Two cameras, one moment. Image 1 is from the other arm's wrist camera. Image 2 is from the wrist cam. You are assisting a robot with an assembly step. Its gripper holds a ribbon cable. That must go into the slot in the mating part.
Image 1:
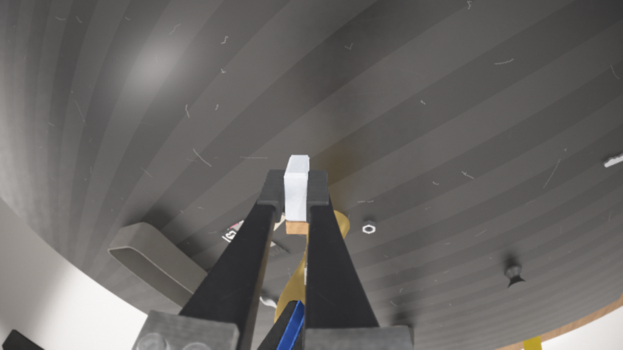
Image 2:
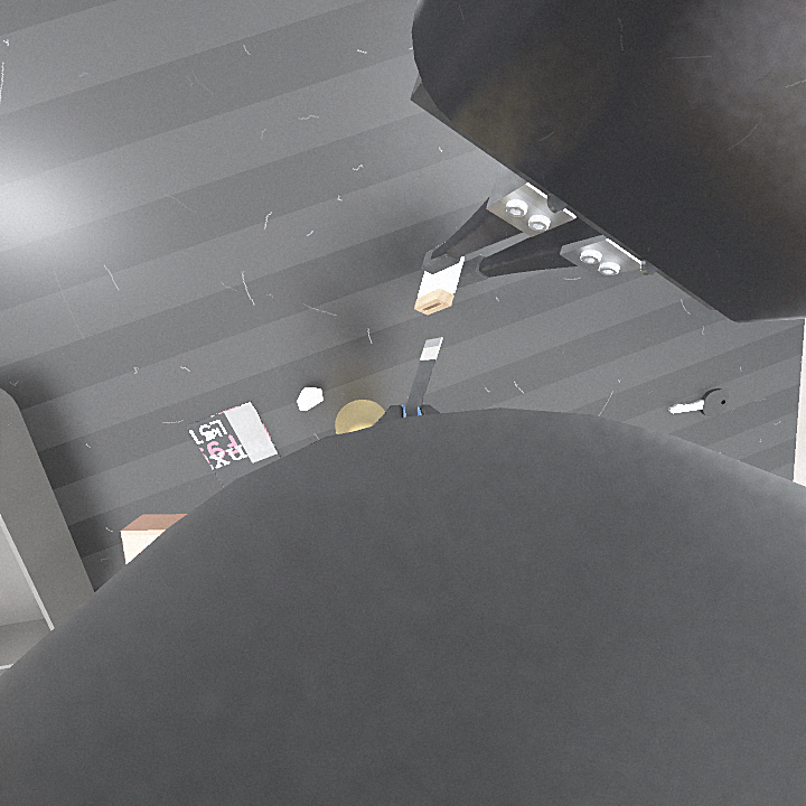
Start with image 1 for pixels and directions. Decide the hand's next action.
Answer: Tilt the ribbon cable's back end 2.8° to the near side, pivoting on its tip. Move the ribbon cable 0.0030 m left and 0.0054 m to the far side. Then push it straight in.
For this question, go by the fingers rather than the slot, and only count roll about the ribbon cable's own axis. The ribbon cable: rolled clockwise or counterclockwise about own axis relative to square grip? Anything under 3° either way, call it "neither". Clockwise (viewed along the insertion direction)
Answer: clockwise
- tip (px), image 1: (306, 255)
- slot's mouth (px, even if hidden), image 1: (298, 218)
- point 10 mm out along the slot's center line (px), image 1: (299, 238)
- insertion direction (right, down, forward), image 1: [0.00, -0.93, -0.36]
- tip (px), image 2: (434, 339)
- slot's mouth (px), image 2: (431, 307)
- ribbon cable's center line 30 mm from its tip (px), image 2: (414, 402)
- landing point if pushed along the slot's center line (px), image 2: (443, 307)
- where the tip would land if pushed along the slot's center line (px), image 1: (306, 225)
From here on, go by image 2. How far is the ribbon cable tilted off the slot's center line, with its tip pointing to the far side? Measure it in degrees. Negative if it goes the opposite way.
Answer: -2.5
